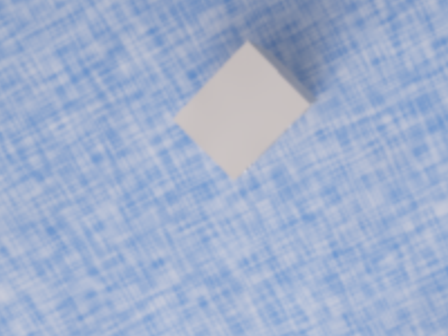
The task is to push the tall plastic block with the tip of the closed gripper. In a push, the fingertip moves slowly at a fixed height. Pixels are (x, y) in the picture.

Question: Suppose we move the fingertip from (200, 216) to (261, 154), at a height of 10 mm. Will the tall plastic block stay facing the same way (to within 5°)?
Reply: No.
